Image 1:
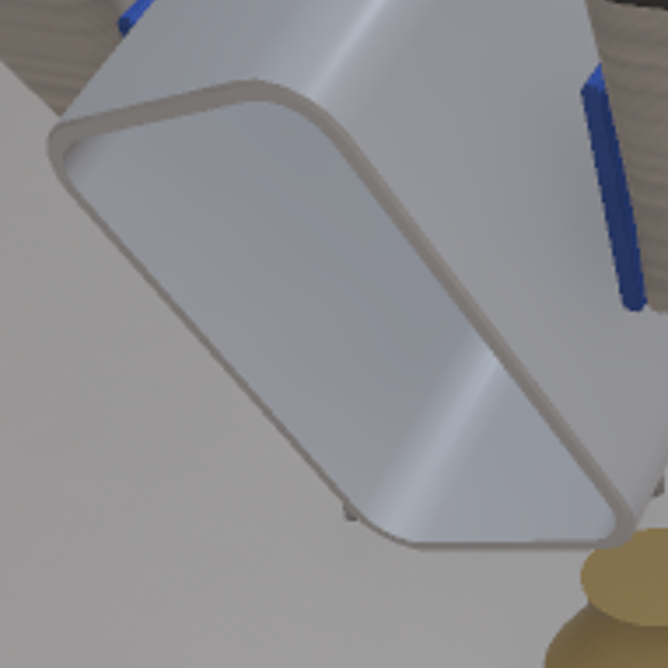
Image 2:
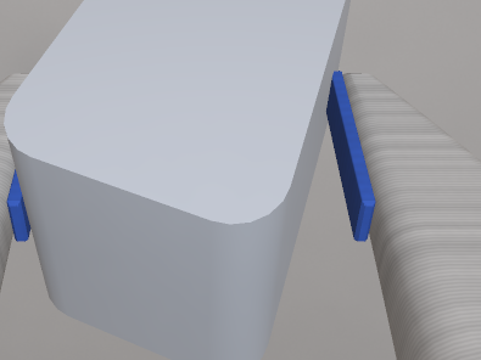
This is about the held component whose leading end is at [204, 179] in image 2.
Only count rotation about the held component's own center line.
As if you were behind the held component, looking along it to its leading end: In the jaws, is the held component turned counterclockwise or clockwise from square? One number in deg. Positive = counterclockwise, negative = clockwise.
-21

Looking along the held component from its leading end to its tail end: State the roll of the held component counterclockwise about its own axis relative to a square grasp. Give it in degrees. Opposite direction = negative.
+21

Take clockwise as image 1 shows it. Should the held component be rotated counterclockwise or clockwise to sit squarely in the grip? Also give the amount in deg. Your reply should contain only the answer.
clockwise, 21°

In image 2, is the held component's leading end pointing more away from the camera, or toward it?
away

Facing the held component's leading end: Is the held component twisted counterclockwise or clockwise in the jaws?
counterclockwise
